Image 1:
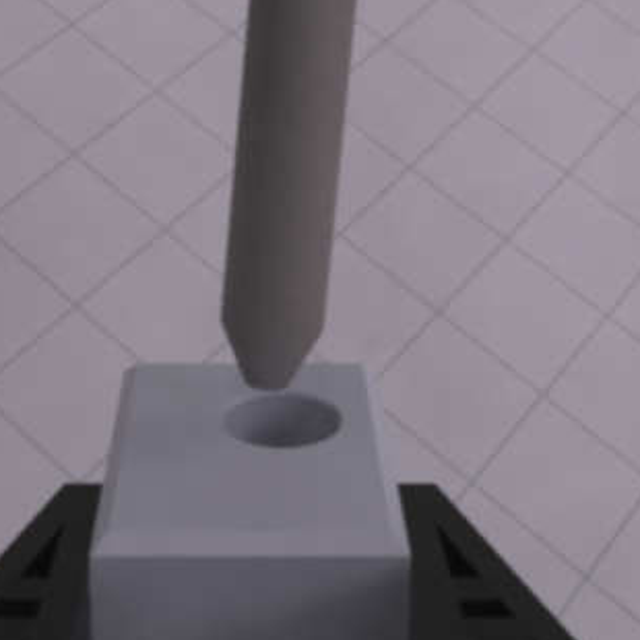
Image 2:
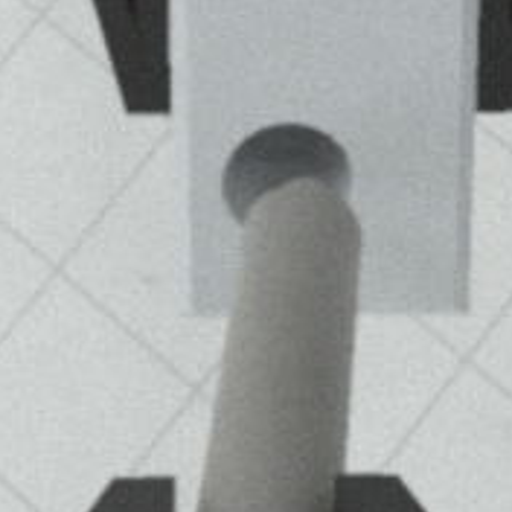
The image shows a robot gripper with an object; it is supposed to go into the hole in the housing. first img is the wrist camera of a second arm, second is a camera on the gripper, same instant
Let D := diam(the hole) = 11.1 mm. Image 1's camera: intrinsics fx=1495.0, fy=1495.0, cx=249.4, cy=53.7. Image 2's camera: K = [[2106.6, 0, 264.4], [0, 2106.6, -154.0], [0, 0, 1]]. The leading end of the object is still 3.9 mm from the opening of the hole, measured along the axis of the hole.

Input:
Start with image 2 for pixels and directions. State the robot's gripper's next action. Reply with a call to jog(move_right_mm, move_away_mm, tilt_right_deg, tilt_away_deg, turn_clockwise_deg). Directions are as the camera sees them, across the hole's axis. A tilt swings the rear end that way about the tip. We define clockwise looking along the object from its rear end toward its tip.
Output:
jog(-1.5, 0.6, 5, -4, 0)

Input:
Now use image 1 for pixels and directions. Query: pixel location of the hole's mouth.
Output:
(281, 418)

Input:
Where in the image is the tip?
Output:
(266, 382)

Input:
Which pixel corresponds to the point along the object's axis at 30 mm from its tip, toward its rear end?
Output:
(296, 67)

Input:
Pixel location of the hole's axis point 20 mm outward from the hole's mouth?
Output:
(282, 217)

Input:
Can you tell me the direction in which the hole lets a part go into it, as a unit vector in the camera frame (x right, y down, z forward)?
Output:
[0.00, 0.97, 0.22]

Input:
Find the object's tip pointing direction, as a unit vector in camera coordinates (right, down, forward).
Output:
[-0.09, 0.99, 0.15]

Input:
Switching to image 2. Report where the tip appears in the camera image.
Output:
(306, 198)

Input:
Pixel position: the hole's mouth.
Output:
(289, 184)

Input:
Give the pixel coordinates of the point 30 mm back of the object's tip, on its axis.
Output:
(280, 420)

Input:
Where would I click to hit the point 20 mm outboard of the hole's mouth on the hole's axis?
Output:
(294, 301)

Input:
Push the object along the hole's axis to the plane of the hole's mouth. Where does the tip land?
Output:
(305, 177)

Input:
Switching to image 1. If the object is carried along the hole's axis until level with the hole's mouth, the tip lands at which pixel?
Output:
(266, 421)
